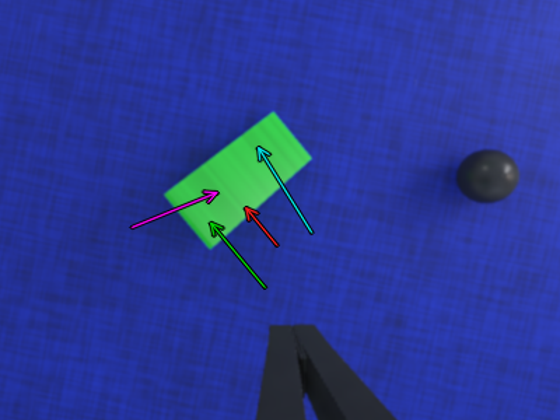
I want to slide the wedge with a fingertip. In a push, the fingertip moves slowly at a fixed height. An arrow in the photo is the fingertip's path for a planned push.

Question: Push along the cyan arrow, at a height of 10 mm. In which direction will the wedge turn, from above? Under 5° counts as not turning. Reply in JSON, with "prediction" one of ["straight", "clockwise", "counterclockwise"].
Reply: {"prediction": "counterclockwise"}
